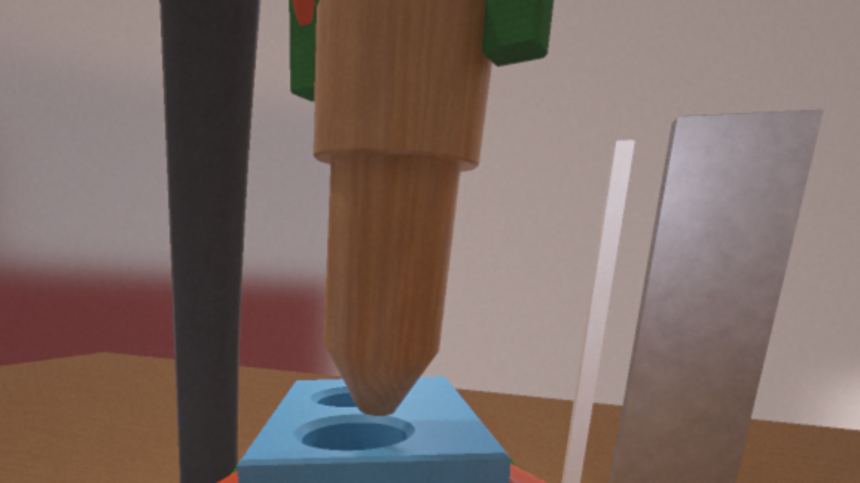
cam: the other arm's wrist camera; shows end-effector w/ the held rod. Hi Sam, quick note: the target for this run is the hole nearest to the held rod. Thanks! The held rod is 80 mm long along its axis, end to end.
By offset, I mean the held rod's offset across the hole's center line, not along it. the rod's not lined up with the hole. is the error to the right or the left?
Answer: to the right
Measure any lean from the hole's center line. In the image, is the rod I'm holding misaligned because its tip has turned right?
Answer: No
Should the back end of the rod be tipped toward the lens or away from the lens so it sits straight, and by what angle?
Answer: Away from the lens, 6°
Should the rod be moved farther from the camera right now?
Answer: Yes
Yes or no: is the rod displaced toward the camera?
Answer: Yes
